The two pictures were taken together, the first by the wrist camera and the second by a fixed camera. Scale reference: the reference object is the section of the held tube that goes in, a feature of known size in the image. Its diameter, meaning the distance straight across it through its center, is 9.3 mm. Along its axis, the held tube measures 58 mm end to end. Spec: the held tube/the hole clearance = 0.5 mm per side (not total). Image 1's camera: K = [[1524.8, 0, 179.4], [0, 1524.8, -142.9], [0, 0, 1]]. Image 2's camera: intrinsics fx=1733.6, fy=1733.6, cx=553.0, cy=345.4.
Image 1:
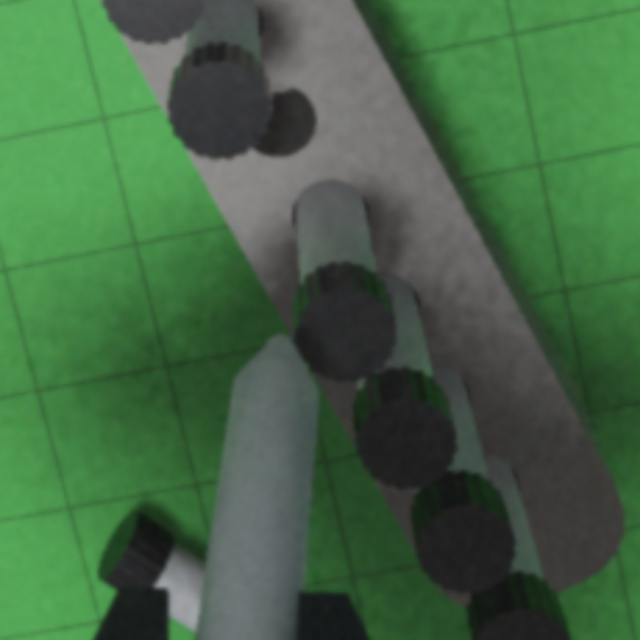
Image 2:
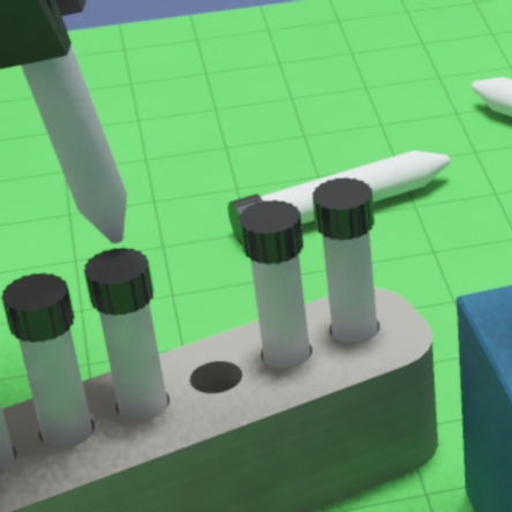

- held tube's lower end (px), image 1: (281, 342)
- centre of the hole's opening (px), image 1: (277, 120)
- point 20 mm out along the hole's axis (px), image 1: (280, 181)
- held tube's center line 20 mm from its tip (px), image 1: (266, 473)
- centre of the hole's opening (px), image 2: (216, 377)
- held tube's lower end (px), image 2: (117, 240)
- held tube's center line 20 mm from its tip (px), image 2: (80, 144)
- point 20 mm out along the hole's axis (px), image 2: (203, 294)
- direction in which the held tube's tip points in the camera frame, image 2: [0.19, 0.82, 0.53]
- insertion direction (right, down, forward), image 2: [0.00, 0.79, 0.61]
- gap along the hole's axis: 32.8 mm
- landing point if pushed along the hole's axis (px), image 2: (143, 379)
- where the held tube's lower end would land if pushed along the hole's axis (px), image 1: (276, 220)
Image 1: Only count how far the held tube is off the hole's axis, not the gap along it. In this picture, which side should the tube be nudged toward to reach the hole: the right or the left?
It should be nudged toward the right.
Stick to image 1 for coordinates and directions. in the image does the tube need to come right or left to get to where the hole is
right
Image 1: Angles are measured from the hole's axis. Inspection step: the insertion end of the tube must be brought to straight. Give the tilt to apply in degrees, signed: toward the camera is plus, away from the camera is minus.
-10°
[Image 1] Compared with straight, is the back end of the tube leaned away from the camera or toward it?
Away from the camera
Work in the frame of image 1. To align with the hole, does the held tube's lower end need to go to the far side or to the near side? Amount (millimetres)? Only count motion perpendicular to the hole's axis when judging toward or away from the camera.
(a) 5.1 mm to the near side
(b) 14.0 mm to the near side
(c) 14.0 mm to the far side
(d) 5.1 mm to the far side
b
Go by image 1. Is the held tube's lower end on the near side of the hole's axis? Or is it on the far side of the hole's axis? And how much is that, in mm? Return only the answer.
14.0 mm to the far side
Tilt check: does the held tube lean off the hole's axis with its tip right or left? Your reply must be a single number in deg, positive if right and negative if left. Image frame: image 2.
9
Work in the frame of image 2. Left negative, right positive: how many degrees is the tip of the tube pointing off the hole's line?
9°
